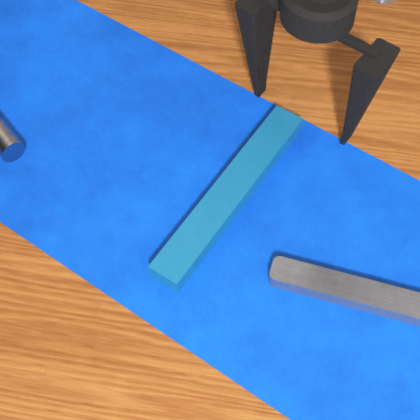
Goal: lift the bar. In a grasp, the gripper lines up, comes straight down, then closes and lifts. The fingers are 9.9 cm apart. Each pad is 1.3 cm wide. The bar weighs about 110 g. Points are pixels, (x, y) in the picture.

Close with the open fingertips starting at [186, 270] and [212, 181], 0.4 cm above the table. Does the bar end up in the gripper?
No.
